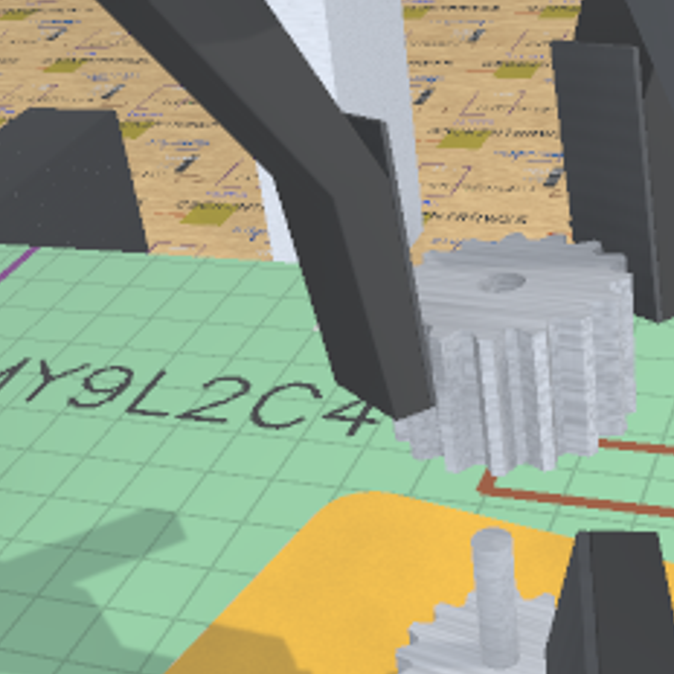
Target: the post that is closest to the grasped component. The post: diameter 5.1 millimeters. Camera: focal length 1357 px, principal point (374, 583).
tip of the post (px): (491, 539)
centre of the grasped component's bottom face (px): (513, 412)
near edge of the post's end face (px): (492, 552)
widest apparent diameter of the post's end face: 41 px
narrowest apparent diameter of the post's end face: 25 px
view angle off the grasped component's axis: 61.4 deg
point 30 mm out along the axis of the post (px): (475, 321)
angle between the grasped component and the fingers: 6.3 deg
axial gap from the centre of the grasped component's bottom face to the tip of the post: 16.8 mm
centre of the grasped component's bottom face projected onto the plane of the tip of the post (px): (519, 528)

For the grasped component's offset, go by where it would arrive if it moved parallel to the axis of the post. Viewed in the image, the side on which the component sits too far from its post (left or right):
Right

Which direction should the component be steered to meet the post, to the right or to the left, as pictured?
It should be steered to the left.

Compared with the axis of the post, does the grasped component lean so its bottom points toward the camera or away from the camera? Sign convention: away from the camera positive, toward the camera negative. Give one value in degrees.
-3.8

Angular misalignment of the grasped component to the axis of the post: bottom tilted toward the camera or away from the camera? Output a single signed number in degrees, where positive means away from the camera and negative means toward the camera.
-3.8

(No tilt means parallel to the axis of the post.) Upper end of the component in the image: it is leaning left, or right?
left

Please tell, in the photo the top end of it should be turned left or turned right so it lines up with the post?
right

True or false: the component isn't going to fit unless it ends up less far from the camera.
True
